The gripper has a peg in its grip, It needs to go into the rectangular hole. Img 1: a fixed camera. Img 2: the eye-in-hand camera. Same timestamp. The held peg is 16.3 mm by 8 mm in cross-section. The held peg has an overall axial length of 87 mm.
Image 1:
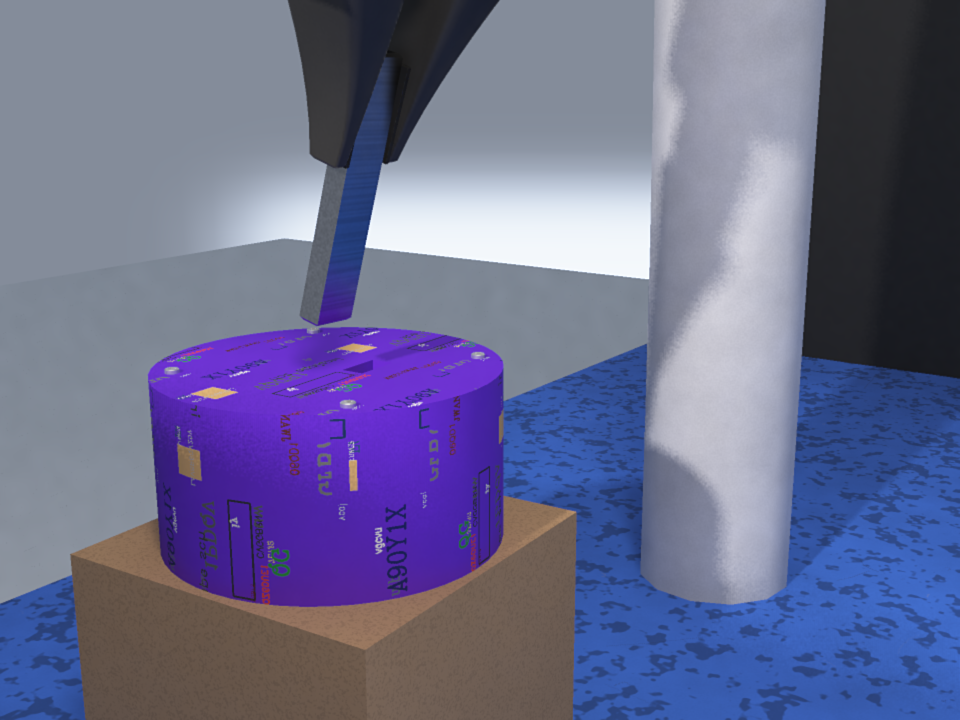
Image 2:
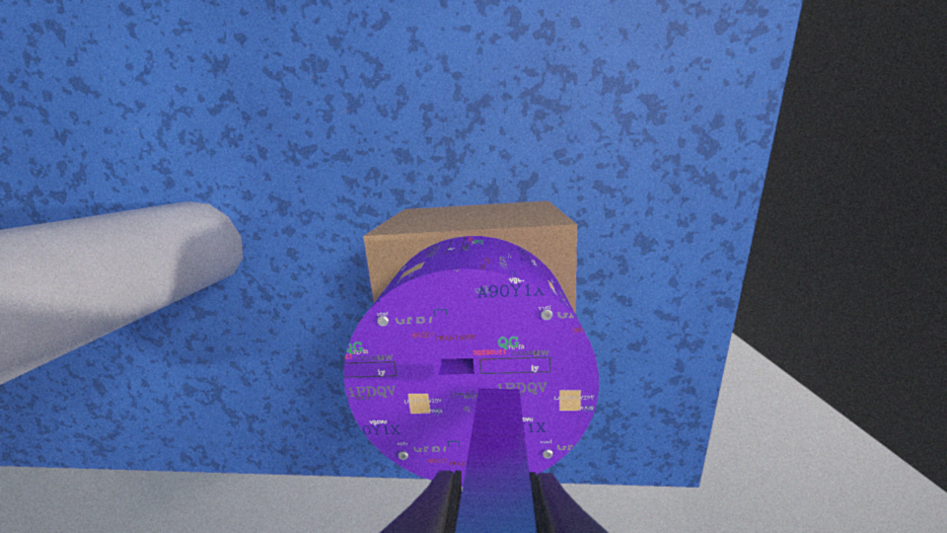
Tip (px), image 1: [325, 319]
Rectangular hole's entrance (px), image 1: [367, 366]
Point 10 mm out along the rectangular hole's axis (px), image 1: [366, 337]
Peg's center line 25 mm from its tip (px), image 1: [338, 246]
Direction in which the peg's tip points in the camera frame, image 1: [-0.22, 0.91, 0.35]
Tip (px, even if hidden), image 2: [499, 397]
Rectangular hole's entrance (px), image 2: [455, 366]
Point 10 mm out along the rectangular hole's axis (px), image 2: [453, 380]
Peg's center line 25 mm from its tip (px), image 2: [498, 430]
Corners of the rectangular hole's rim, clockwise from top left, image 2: [436, 359], [473, 358], [474, 374], [438, 374]
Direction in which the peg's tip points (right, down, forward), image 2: [0.09, -0.03, 1.00]
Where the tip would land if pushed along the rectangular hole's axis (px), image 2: [498, 368]
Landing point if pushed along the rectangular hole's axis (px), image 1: [327, 378]
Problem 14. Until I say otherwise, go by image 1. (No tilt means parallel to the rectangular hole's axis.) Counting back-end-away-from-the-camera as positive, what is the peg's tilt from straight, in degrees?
-9 degrees
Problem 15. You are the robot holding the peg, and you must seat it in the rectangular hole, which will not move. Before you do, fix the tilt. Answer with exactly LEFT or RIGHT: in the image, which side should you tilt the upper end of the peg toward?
LEFT
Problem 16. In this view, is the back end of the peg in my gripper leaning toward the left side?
No
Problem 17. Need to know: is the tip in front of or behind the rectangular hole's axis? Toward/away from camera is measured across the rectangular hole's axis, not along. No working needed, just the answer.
In front
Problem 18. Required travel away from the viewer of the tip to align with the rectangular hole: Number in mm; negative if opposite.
14.0
